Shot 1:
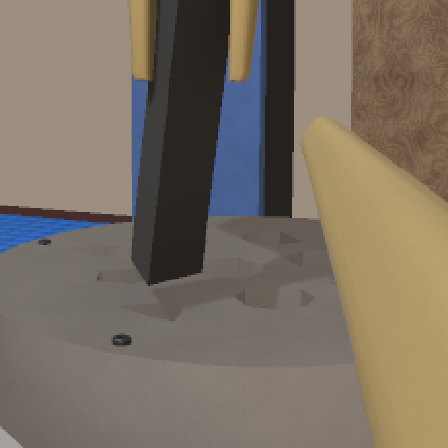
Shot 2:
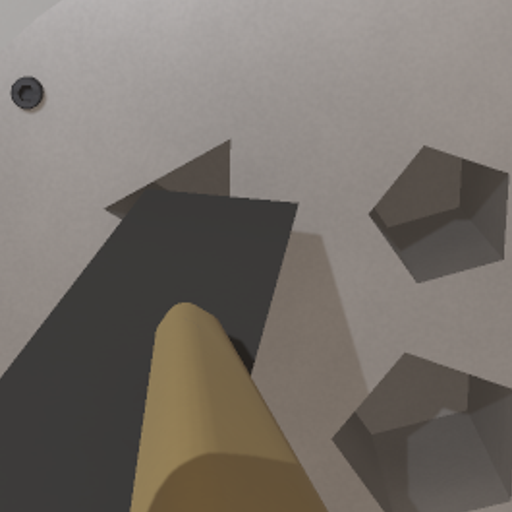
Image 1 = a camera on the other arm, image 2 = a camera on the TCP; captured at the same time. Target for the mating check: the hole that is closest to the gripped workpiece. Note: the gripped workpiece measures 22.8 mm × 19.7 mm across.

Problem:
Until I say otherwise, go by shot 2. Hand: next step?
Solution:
Swing the gripped workpiece's rear end 7 deg right and 4 deg up in the image, pivoting on its tip. Turn it 33 deg counterclockwise, as seen from its rear end. Move the gripped workpiece 5.3 mm left and 1.7 mm up in the image. Then slide it straight in.
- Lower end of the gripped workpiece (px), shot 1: (160,272)
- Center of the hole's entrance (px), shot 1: (160,309)
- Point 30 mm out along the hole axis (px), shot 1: (159,210)
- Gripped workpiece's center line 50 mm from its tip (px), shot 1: (177,108)
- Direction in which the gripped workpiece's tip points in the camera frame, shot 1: [-0.11, 0.97, 0.20]
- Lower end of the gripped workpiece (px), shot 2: (219,237)
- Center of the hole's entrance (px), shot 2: (187,210)
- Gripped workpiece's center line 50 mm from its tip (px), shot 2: (150,383)
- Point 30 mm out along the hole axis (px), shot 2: (175,262)
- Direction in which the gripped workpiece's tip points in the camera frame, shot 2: [0.23, -0.26, 0.94]
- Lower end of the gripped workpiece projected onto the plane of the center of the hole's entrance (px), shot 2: (220,222)
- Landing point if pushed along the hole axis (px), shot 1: (160,303)
